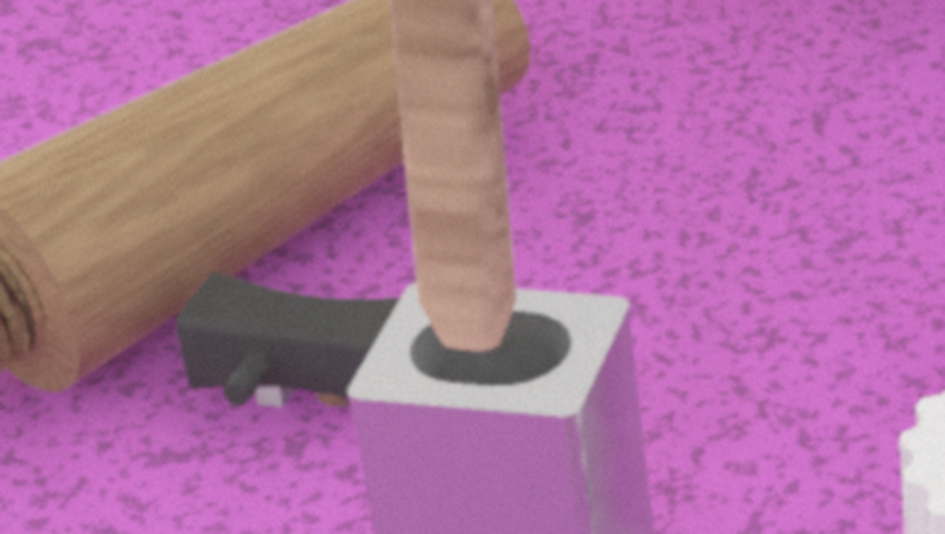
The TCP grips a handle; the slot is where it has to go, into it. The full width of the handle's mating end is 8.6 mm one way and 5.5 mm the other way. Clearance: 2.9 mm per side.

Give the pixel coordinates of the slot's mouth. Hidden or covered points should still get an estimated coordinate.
(490, 346)
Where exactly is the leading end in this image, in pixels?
(471, 340)
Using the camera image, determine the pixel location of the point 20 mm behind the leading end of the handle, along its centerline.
(451, 125)
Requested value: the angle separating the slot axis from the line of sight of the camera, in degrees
55
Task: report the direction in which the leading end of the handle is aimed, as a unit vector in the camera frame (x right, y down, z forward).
[0.01, 0.92, 0.40]
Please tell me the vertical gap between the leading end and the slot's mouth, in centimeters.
0.50
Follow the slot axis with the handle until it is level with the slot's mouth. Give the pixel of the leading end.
(478, 387)
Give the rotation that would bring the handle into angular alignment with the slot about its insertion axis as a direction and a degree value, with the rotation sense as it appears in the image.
anticlockwise 5 deg
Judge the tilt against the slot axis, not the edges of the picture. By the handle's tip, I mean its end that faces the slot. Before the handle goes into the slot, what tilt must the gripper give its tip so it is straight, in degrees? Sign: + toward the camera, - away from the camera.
-9°
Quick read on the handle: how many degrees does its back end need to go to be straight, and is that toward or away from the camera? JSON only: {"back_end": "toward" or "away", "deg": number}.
{"back_end": "toward", "deg": 9}
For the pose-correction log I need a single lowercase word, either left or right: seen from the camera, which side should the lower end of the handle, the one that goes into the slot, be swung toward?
right
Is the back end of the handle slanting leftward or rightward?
It slants rightward.
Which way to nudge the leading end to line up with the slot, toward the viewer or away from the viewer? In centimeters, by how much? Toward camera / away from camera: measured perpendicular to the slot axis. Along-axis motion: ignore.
0.58 cm away
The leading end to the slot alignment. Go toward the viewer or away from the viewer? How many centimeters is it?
0.58 cm away
